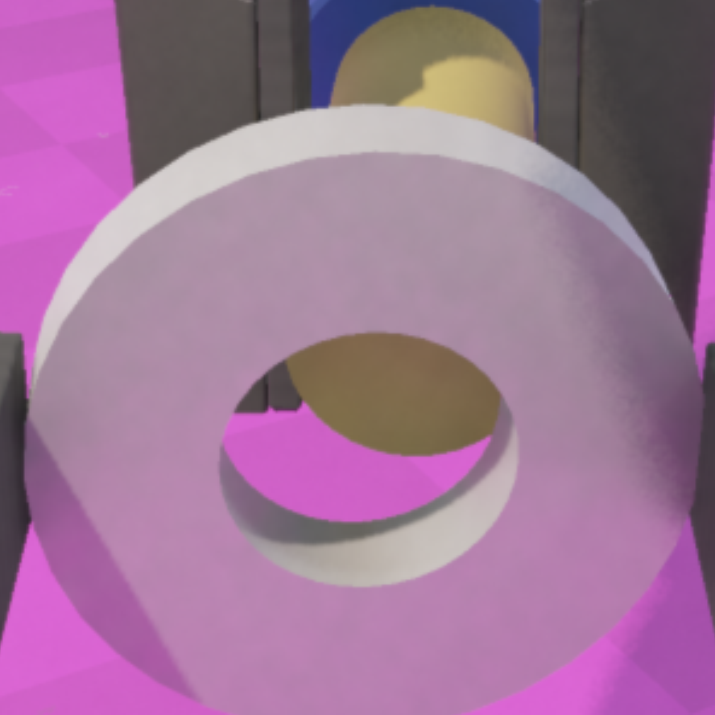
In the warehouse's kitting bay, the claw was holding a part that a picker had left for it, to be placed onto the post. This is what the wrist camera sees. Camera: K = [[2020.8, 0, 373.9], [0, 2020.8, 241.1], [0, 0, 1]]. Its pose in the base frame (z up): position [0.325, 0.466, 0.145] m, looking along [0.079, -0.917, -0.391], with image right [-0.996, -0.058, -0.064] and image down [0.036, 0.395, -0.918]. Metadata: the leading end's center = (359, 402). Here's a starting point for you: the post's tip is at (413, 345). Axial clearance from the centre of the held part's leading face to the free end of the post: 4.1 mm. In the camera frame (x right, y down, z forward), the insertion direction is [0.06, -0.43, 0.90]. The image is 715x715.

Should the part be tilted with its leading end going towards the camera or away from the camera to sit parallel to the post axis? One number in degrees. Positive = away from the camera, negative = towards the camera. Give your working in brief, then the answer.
Leading end at (359, 402)
10 mm back along its center line: (376, 506)
If it were straight, that would be at (346, 502)
The difference has a component of 2.2 px away from the camera
At about 17.07 px/mm, that's 2.2 / 17.07 = 0.1 mm
Its rear end leans asin(0.1 / 10) = 1° that way, so its leading end points towards the camera
So: 1
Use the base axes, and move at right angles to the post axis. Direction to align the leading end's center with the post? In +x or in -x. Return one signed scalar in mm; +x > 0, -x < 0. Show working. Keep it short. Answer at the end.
Move right ≈ 2.6 mm, along [-0.99, -0.01, -0.15]
Move away from the camera ≈ -1.6 mm, along [0.15, -0.03, -0.99]
x: 2.6 × -0.99 + -1.6 × 0.15 = -2.8 mm
So: -2.8
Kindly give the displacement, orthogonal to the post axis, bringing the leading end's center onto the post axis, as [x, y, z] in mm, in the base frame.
[-2.8, 0.0, 1.2]
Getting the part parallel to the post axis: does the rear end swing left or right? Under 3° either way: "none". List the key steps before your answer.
Leading end at (359, 402)
10 mm back along its center line: (376, 506)
If it were straight, that would be at (346, 502)
The difference has a component of 30.7 px right
At about 20.14 px/mm, that's 30.7 / 20.14 = 1.5 mm
Its rear end leans asin(1.5 / 10) = 9° that way, so its leading end points left
So: Left
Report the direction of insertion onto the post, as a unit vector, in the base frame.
[0.00, -1.00, 0.03]
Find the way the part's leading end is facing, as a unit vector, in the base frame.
[0.15, -0.99, 0.07]
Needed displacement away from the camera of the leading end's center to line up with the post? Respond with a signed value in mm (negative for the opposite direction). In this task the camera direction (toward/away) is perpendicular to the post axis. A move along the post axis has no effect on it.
-1.6
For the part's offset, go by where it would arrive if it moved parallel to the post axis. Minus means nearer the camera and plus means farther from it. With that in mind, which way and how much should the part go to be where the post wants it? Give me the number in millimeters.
-1.6 mm
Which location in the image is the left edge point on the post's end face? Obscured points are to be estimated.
(284, 331)
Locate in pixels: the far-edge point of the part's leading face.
(333, 662)
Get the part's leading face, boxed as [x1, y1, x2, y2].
[31, 104, 678, 661]
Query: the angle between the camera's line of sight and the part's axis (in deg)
32°
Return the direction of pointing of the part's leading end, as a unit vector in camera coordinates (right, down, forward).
[-0.10, -0.45, 0.89]
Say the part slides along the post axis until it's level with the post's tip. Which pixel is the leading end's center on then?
(363, 366)
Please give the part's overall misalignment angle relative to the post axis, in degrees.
9°
